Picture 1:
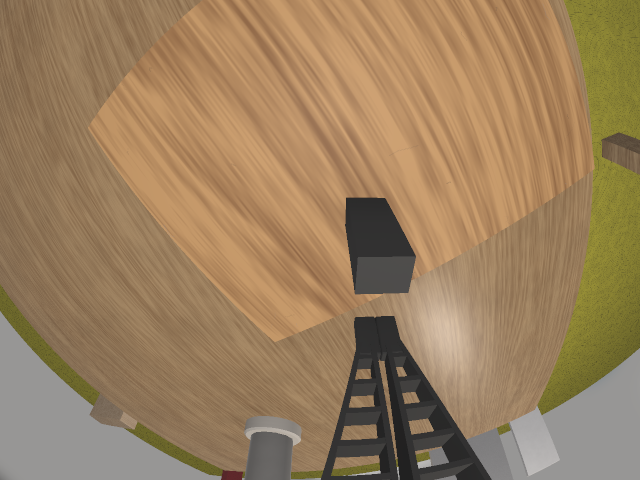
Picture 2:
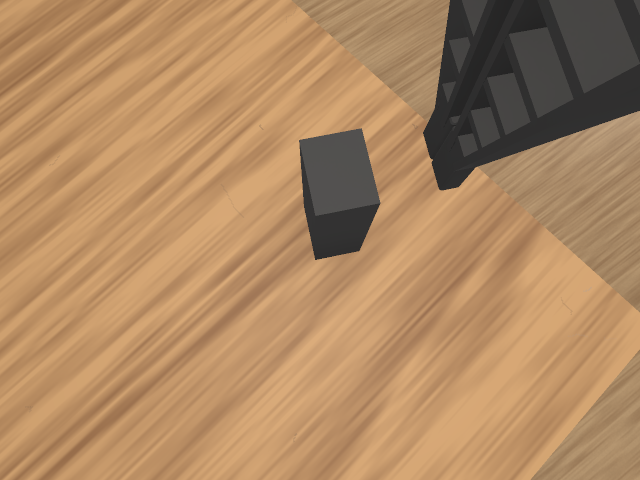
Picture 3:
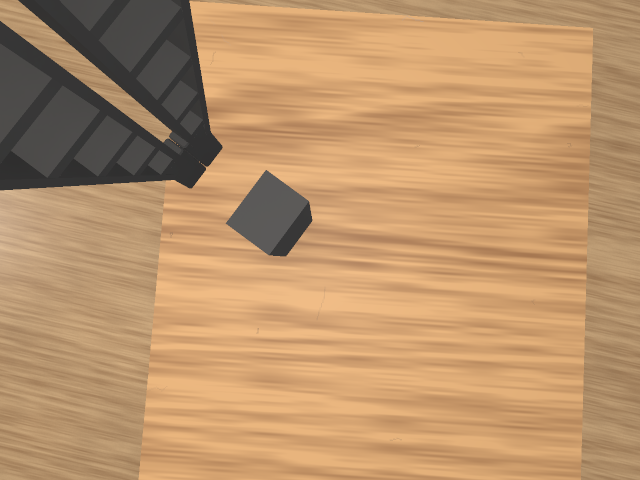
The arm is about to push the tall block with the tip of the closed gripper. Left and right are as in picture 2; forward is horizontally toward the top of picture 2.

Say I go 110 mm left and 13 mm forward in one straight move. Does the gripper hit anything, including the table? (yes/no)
yes
